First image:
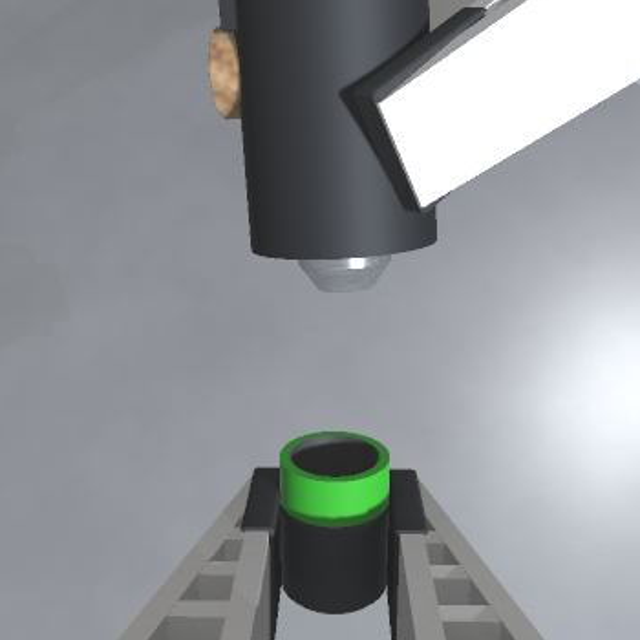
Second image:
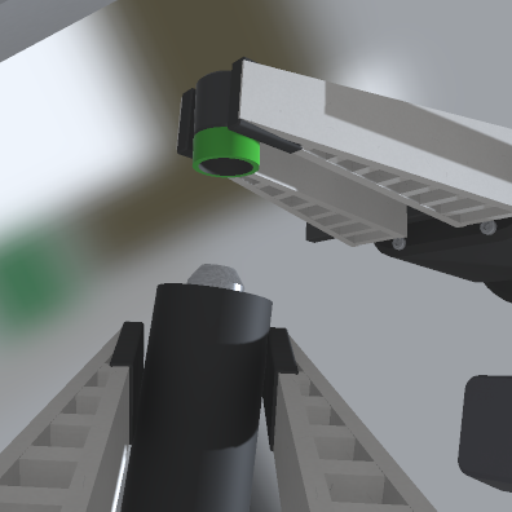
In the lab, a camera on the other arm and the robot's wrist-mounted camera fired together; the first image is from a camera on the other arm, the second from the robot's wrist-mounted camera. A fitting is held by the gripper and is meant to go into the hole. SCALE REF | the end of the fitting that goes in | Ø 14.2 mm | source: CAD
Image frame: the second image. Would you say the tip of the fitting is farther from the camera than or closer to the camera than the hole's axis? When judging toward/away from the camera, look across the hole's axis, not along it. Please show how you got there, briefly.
The second image: tip at [218, 267], hole at [225, 167]
The first image: tip at [346, 286], hole at [334, 455]
Let g be the gap along the axis, d the offset away from the second image's camera, and s the offset to the right in the second image
s ≈ -1.1 mm
In the second image it looks 24.8 mm out along the axis: 0.95 g + 0.33 d = 24.8
In the first image it looks 1.6 mm across the axis (right is positive): -0.8 d + 0.6 s = 1.6
Solving: g = 27.1 mm, d = -2.8 mm
Final answer: closer
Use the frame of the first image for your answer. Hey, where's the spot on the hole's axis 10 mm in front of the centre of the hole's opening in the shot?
[334, 397]
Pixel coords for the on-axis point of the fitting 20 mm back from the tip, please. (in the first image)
[338, 155]
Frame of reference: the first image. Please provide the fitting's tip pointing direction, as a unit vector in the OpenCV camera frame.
[0.06, 0.98, 0.20]
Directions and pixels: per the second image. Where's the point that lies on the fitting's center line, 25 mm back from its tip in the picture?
[203, 372]
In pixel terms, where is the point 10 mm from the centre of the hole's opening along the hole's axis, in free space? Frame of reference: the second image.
[224, 203]
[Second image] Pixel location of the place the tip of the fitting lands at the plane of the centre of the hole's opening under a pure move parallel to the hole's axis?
[221, 163]
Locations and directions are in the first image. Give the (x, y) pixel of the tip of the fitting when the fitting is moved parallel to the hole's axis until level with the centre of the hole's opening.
[344, 447]
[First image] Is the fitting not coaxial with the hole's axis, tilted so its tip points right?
yes
